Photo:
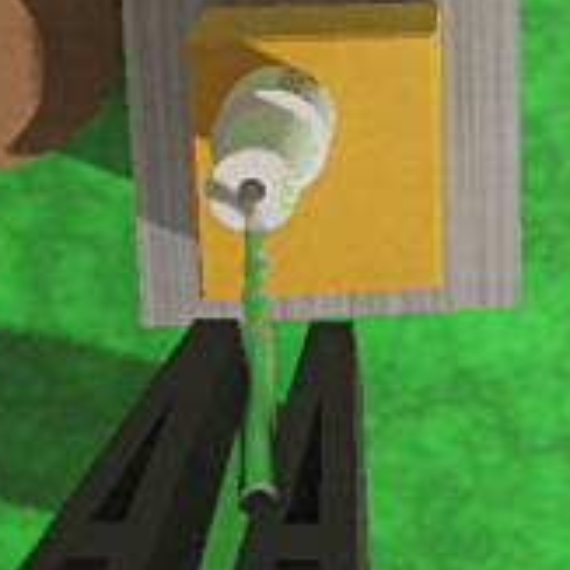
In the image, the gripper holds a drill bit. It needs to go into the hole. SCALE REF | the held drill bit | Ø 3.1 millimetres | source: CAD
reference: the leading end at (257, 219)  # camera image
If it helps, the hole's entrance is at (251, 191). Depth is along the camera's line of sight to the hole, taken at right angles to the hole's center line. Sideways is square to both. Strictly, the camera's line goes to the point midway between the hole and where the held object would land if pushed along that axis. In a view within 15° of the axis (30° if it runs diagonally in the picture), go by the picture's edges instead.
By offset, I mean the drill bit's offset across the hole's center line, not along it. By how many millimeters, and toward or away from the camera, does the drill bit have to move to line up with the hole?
2.6 mm toward the camera.
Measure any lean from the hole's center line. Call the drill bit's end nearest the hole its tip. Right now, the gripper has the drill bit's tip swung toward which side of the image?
Left
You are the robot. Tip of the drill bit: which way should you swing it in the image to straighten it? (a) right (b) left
a
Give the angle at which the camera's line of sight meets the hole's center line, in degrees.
25
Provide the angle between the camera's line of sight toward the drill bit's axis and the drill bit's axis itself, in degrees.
24
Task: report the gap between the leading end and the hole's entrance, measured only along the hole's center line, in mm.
1.3
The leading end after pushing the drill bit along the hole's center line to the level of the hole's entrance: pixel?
(258, 215)
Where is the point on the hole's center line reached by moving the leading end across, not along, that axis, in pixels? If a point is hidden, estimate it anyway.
(249, 195)
